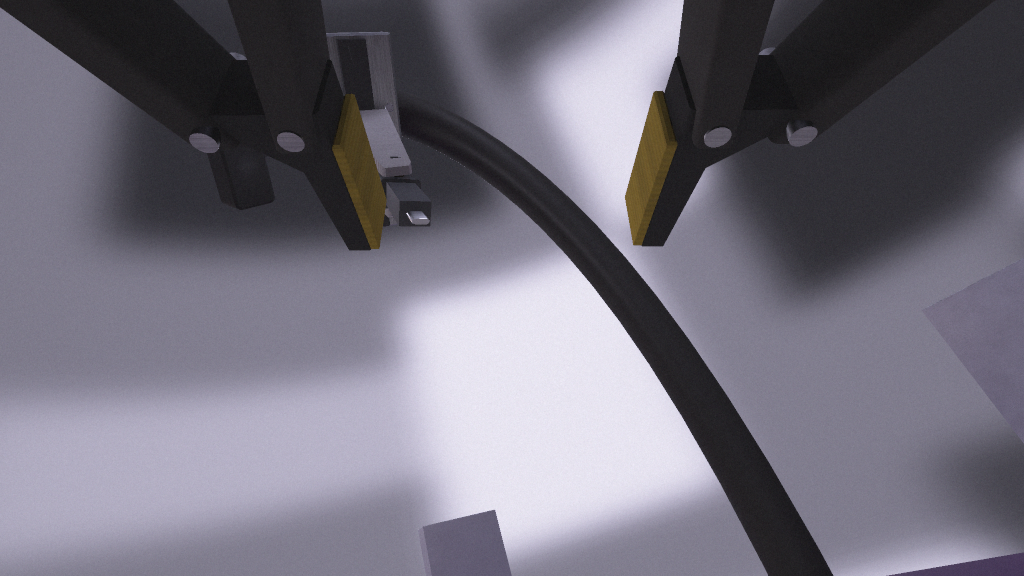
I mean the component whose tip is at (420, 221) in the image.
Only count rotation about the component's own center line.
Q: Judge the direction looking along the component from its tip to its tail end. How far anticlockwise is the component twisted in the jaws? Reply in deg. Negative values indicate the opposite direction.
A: -9

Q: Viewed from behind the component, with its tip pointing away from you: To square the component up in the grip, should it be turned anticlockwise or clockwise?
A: Clockwise
